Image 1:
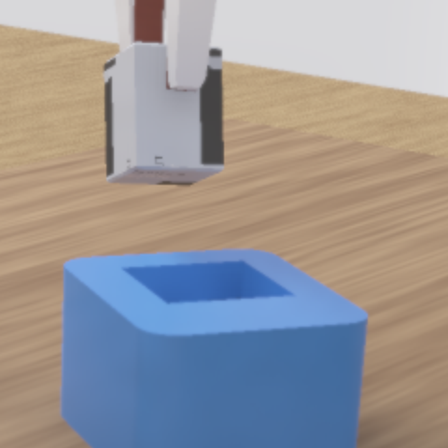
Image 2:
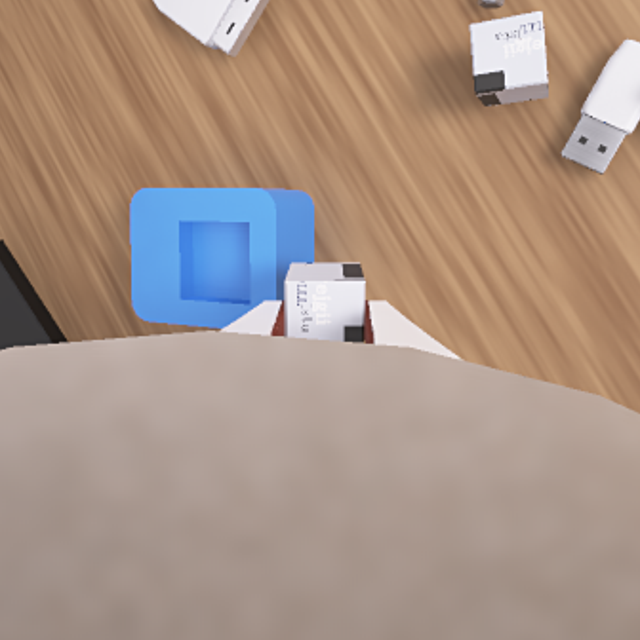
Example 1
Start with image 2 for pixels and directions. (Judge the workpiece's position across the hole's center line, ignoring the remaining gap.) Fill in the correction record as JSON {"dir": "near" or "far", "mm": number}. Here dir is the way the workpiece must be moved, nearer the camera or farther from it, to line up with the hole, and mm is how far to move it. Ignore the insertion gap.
{"dir": "far", "mm": 35}
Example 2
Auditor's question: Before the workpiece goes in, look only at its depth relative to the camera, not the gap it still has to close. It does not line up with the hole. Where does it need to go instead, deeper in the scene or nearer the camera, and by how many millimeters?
Deeper in the scene, 35 mm
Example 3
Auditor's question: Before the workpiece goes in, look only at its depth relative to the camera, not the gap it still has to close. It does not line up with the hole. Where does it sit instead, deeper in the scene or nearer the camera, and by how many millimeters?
Nearer the camera, 35 mm
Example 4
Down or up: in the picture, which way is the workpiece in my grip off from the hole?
down
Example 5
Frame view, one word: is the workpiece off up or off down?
down
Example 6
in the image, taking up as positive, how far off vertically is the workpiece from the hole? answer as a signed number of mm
-17 mm
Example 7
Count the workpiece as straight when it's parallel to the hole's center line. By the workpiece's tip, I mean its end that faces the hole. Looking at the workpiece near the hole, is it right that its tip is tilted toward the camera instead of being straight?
No
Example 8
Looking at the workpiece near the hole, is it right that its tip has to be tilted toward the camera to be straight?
Yes
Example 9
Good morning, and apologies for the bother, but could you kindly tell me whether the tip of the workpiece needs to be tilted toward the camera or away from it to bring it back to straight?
Toward
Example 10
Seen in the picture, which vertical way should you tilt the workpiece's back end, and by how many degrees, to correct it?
Up, 10°
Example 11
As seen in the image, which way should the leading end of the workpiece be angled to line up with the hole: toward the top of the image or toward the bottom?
bottom
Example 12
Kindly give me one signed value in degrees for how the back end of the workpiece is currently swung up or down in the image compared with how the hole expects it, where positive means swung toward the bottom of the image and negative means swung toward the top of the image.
+10°
